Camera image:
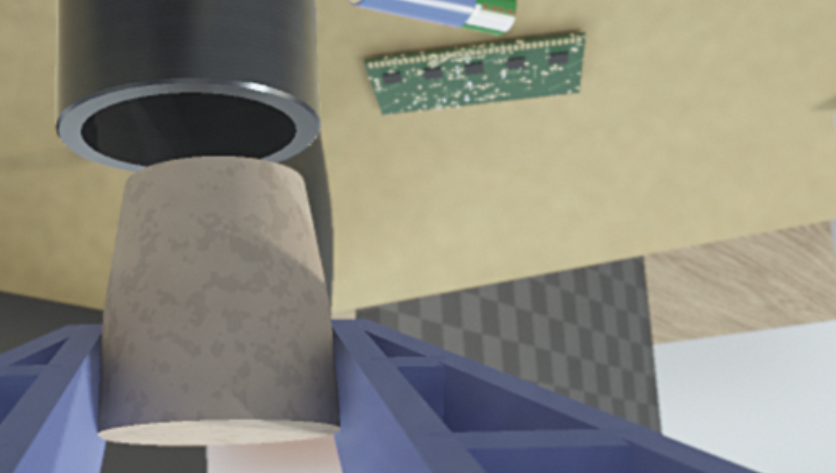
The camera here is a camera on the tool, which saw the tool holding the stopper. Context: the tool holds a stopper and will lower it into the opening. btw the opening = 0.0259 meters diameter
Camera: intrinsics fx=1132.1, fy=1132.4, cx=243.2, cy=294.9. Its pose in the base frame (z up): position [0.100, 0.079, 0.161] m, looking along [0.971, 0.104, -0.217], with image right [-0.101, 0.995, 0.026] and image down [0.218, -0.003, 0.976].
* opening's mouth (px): [189, 134]
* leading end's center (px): [214, 186]
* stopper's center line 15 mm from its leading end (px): [216, 313]
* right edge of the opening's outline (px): [296, 133]
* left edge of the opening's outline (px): [81, 136]
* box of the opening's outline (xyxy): [80, 92, 296, 169]
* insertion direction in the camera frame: [-0.03, -0.98, 0.22]
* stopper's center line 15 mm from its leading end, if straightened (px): [216, 313]
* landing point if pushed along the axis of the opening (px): [212, 122]
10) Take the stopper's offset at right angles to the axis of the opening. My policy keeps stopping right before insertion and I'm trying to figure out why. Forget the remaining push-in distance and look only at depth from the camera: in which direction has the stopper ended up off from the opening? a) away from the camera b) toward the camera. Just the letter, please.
b
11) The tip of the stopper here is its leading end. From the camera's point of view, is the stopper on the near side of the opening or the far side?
The near side.
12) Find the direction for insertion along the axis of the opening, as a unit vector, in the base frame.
[0.00, 0.00, -1.00]
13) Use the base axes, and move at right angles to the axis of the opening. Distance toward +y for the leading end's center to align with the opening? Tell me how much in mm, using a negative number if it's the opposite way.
-2.6
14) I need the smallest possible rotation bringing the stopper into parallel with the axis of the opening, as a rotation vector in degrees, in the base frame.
[0, 0, 0]
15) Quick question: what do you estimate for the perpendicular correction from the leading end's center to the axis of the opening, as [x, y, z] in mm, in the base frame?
[4.0, -2.6, 0.0]
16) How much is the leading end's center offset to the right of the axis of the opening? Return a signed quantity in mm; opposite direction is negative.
+2.9
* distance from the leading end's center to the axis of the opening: 4.8 mm
